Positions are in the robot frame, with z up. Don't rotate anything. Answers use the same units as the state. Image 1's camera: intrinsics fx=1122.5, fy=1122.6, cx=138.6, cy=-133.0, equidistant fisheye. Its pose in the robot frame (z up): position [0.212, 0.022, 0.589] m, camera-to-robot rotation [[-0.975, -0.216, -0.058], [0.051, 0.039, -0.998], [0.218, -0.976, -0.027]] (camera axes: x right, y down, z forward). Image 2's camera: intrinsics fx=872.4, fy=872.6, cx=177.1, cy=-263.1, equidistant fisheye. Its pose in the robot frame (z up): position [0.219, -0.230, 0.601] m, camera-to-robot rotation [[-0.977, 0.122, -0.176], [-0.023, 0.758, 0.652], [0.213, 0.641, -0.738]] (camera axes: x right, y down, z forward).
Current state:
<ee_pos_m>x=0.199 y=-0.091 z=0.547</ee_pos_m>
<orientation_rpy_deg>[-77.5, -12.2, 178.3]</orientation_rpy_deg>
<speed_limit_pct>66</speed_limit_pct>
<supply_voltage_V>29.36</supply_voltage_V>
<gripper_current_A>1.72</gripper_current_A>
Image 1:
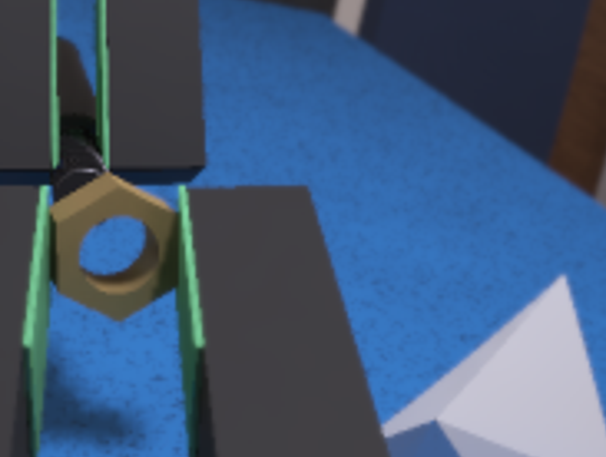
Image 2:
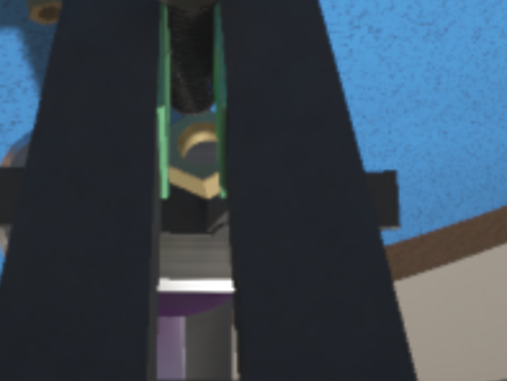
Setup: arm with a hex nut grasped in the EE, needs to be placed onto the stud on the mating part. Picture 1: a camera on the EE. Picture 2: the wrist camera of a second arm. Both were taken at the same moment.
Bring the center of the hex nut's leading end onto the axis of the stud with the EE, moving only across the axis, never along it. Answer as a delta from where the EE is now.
x=0.002 y=0.000 z=0.000

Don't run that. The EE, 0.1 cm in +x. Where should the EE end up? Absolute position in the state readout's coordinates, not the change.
x=0.200 y=-0.091 z=0.547
